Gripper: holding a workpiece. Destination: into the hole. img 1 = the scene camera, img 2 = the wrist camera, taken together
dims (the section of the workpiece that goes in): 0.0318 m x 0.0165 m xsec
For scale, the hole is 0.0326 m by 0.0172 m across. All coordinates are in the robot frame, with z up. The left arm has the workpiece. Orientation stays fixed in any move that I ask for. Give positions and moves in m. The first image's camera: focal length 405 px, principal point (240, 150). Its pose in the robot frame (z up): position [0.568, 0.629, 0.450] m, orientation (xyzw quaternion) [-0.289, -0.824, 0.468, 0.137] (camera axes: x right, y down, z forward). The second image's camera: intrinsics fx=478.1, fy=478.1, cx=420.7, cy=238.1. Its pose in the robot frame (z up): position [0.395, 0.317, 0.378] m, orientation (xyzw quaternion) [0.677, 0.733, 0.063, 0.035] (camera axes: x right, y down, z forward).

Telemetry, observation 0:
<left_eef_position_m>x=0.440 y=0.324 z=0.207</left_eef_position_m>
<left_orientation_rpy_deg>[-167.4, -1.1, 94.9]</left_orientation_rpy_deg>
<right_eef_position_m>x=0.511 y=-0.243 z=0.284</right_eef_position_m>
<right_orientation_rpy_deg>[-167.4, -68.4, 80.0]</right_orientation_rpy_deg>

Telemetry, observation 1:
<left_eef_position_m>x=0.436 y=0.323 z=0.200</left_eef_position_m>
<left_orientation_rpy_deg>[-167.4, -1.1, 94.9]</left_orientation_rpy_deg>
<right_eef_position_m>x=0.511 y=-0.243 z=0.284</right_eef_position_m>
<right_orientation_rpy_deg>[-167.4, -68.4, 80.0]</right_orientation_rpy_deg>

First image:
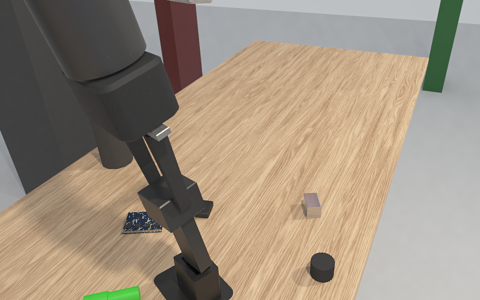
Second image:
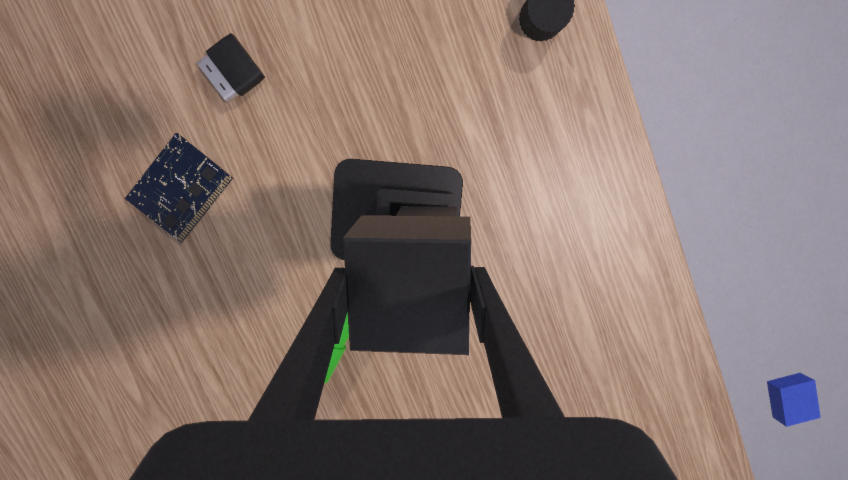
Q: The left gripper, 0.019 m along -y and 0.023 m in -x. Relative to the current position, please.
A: x=-0.023 y=-0.019 z=0.000
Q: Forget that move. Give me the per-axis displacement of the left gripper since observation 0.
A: x=-0.004 y=-0.001 z=-0.007
